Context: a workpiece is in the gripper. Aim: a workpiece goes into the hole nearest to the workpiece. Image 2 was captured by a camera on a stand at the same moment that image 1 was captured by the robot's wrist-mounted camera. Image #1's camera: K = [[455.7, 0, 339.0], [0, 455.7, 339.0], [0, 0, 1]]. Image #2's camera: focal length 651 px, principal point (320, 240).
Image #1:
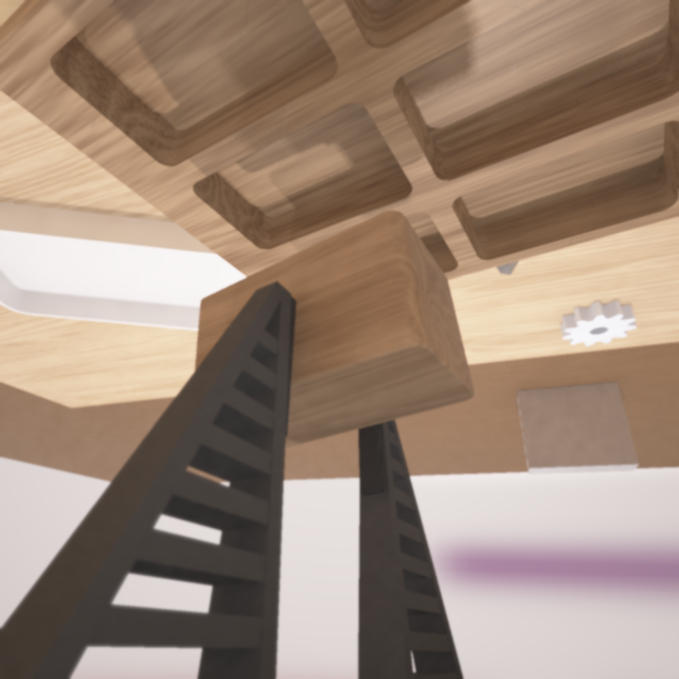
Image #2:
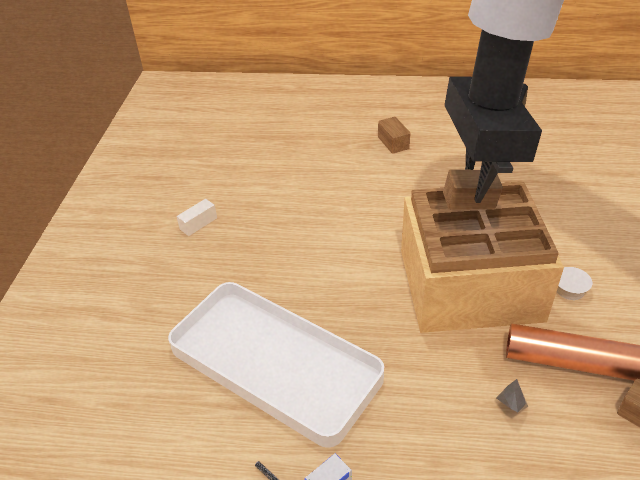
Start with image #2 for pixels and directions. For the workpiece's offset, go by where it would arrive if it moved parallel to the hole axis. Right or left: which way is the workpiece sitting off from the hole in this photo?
right

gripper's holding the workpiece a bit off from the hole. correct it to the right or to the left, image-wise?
to the left

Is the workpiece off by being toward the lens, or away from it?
Toward the lens, 1 mm.

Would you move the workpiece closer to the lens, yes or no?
No

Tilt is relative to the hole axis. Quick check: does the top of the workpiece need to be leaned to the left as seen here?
Yes.

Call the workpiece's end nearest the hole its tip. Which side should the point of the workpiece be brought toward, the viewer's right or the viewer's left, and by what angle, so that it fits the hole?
The viewer's right, 6.7°

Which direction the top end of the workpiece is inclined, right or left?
It is inclined to the right.
